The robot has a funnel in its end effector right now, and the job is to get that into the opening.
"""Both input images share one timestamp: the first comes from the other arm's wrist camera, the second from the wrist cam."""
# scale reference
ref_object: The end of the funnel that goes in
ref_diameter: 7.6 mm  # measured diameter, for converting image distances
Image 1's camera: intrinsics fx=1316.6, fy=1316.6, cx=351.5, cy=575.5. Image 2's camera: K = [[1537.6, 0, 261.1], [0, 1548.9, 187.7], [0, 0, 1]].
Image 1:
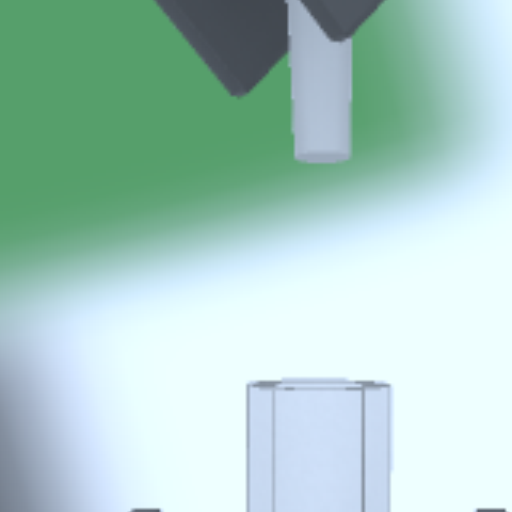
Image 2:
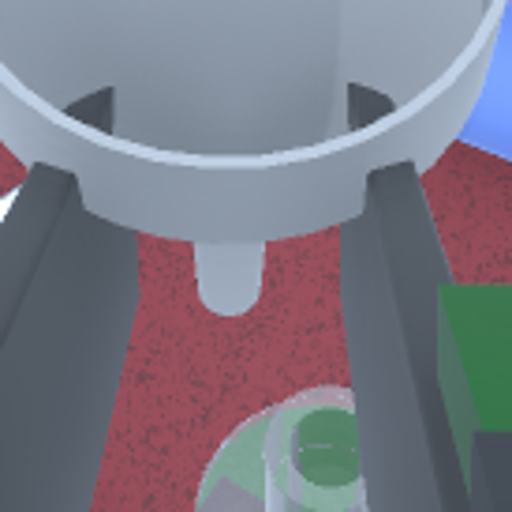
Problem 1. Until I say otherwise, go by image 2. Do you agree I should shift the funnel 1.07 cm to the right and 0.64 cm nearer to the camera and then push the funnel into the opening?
Not yet. Tilt the funnel's rear end 2° further from the camera, pivoting on its tip. Then make that move, and push it straight in.
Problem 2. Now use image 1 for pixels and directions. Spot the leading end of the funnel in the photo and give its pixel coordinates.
(322, 157)
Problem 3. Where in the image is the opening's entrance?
(319, 385)
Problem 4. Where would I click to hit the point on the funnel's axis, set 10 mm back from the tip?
(320, 62)
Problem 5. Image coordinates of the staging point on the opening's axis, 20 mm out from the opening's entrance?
(319, 183)
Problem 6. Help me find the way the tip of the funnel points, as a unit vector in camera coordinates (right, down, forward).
[0.02, 0.99, 0.11]
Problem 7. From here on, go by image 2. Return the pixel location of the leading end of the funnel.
(229, 287)
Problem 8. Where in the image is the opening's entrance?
(330, 447)
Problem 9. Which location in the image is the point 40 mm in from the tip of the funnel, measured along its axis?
(228, 61)
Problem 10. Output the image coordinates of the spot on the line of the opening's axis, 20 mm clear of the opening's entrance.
(336, 372)
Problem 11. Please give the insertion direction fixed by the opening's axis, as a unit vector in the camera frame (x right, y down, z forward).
[0.01, 0.51, 0.86]
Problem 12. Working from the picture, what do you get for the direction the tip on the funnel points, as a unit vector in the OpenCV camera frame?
[-0.02, 0.48, 0.88]
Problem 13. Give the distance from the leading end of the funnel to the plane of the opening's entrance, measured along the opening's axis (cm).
2.56 cm
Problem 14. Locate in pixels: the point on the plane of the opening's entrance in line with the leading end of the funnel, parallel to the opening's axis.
(235, 392)
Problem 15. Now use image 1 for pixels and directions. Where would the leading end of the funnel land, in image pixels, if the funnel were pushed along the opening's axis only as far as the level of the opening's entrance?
(322, 393)
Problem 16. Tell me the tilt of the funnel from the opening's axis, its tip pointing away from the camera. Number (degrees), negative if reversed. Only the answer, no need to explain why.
2
